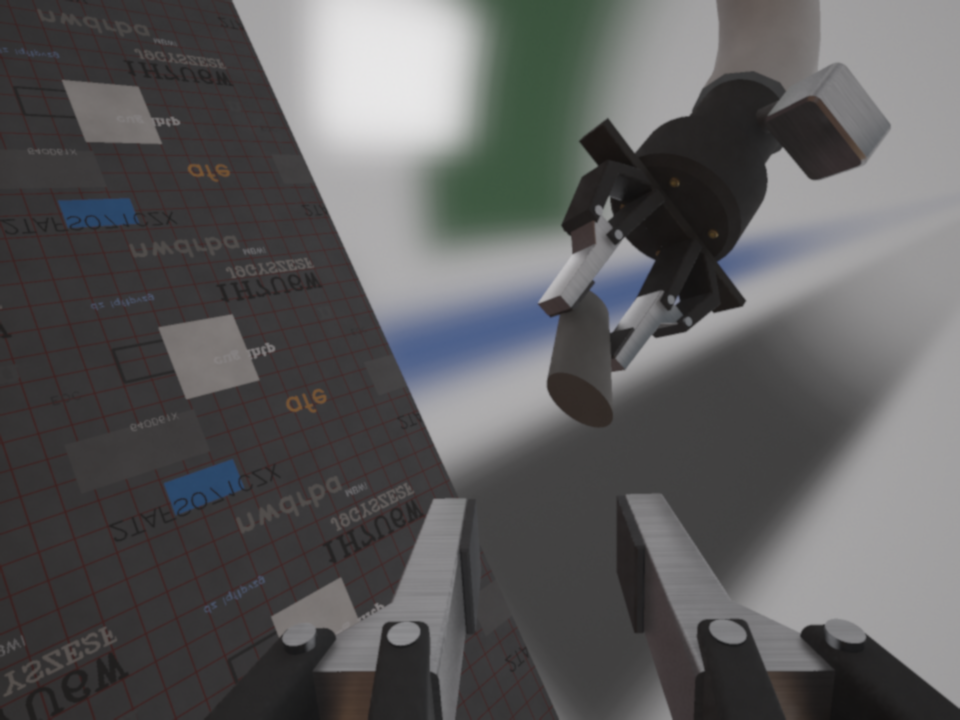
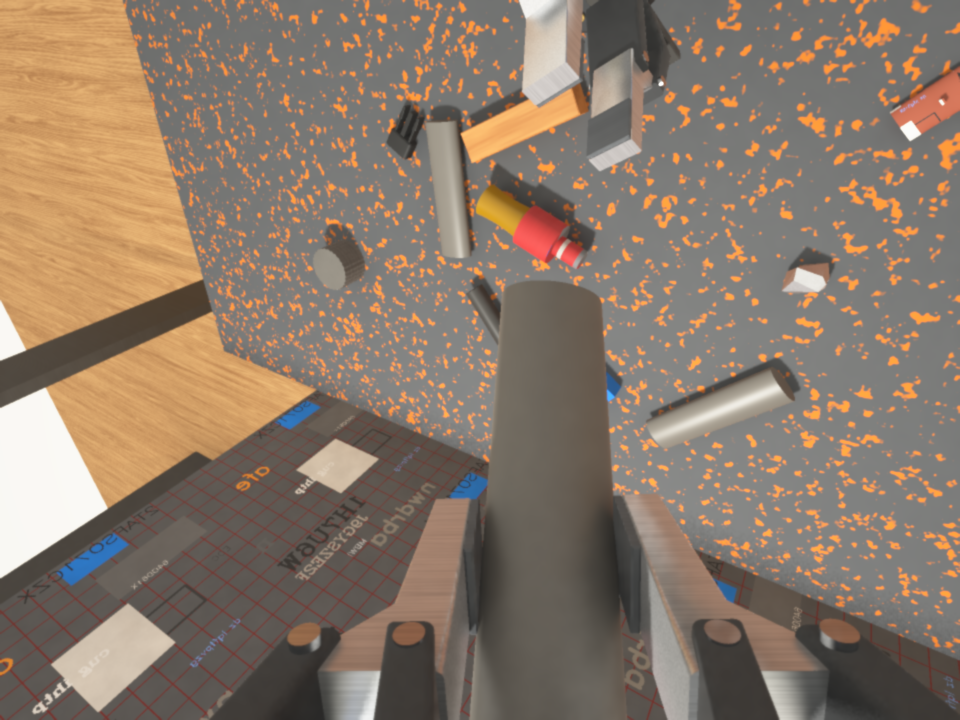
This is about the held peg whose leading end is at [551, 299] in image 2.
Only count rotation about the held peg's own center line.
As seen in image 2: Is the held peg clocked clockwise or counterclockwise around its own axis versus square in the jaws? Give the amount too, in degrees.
Clockwise, 10.6°

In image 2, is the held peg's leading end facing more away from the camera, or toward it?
Away

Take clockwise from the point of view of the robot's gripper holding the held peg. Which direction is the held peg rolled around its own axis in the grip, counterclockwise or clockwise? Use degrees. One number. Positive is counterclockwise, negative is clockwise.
-10.6
